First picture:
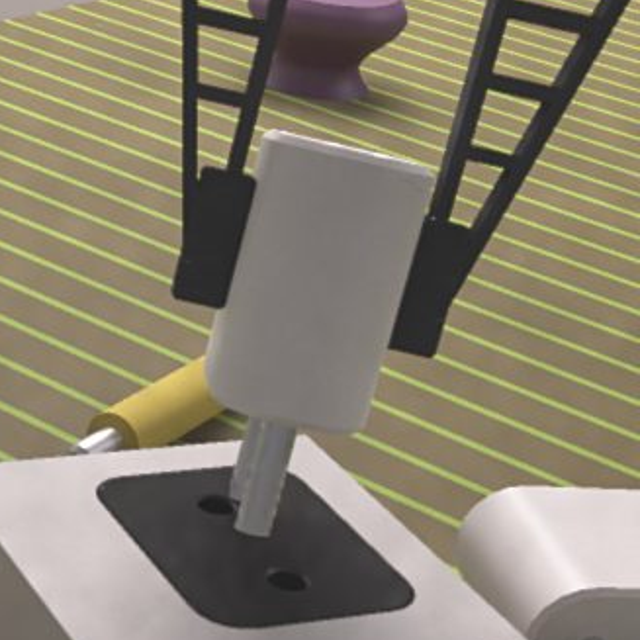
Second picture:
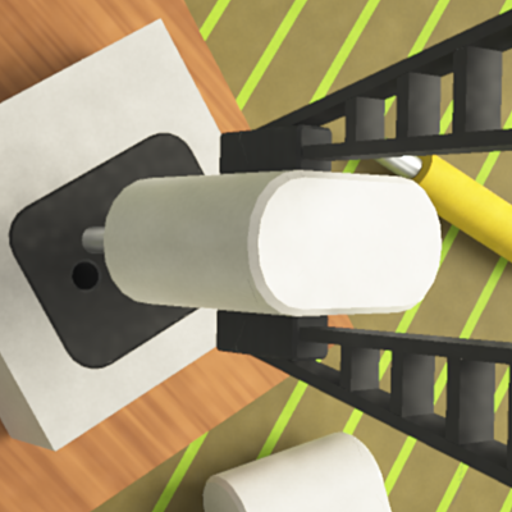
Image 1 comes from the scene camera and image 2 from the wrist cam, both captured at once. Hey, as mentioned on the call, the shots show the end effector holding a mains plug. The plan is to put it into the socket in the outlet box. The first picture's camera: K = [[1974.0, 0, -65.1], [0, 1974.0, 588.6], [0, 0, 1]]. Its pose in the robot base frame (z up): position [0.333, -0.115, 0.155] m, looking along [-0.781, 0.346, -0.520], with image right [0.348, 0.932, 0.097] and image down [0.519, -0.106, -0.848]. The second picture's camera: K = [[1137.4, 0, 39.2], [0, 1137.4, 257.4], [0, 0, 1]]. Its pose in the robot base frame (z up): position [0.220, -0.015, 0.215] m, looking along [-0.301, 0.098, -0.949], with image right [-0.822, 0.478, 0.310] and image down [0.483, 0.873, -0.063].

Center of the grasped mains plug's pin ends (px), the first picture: (246, 518)
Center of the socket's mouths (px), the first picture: (250, 540)
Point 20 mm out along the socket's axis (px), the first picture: (280, 399)
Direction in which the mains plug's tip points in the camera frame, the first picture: [-0.22, 0.94, 0.26]
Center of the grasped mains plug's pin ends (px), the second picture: (135, 240)
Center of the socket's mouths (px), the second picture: (130, 248)
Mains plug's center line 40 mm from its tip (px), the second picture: (317, 243)
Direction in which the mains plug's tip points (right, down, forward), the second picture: [-0.57, -0.02, 0.82]
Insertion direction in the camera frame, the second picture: [-0.31, 0.06, 0.95]
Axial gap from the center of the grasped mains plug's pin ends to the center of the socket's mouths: 3.3 mm
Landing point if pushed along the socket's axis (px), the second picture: (128, 242)
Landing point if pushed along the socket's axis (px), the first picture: (242, 541)
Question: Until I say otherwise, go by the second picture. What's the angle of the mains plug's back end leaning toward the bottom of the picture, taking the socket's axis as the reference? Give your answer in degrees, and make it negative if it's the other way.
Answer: 8
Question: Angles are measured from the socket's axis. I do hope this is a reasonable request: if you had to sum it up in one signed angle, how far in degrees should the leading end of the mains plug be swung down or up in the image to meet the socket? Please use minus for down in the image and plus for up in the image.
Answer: -8°
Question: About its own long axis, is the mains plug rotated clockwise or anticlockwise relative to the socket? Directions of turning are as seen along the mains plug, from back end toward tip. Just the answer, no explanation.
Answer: Clockwise
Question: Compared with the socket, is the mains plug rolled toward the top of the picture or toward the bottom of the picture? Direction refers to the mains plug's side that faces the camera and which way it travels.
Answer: Up
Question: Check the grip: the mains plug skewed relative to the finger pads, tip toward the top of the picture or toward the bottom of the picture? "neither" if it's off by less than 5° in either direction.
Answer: neither
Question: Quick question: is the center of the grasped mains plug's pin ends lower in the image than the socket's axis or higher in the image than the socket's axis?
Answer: Higher
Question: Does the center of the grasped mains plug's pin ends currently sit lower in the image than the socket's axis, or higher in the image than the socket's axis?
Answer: Higher
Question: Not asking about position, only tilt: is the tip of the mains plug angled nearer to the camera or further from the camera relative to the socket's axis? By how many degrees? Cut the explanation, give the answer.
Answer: Nearer, 15°
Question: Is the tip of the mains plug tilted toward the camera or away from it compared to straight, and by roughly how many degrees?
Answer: Toward the camera, 15°
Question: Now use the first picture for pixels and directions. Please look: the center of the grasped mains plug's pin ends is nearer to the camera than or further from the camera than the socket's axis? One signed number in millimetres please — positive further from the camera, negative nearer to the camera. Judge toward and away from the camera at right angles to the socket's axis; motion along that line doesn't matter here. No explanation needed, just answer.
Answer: -0.5
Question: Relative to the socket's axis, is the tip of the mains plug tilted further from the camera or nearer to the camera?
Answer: Nearer
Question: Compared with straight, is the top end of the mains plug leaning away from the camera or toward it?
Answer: Away
